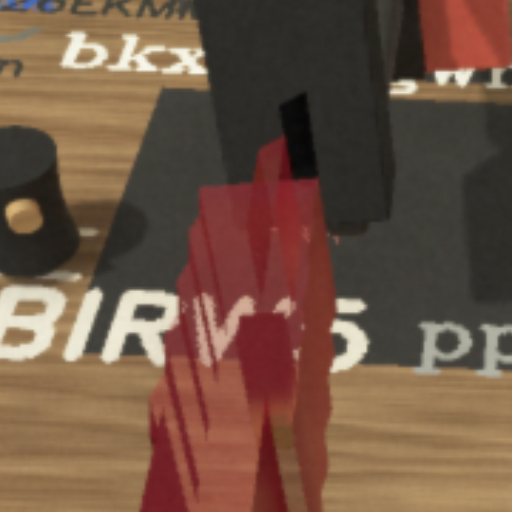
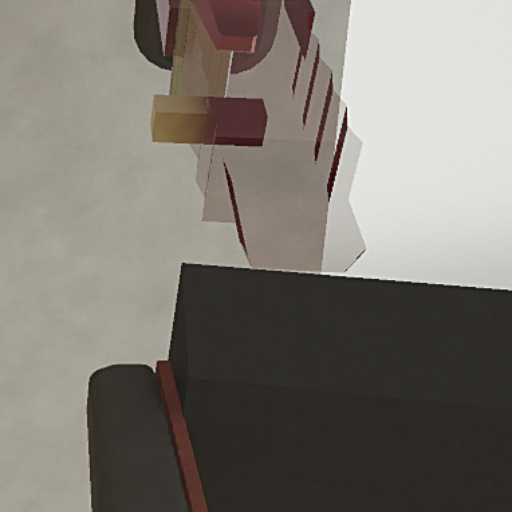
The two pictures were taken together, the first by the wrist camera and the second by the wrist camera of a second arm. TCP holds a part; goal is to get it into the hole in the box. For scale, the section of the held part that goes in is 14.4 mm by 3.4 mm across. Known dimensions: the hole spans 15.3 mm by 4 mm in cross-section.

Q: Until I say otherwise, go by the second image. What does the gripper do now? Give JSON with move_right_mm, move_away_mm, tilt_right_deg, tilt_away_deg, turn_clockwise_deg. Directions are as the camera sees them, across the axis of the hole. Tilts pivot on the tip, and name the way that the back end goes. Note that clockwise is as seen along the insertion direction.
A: {"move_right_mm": -2.4, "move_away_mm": -1.0, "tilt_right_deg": 2, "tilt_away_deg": 3, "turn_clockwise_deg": 0}
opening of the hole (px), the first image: (299, 143)
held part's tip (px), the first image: (279, 184)
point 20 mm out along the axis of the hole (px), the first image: (282, 210)
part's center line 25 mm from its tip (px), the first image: (264, 294)
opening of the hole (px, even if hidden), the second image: (298, 359)
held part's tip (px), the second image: (300, 259)
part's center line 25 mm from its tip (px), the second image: (268, 145)
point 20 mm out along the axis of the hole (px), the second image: (276, 246)
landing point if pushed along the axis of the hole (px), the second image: (324, 362)
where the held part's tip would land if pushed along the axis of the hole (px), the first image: (295, 125)

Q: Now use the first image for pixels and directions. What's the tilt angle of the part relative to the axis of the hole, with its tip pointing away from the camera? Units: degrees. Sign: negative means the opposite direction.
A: -2

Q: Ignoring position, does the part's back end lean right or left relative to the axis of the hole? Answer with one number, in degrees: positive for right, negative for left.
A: 3
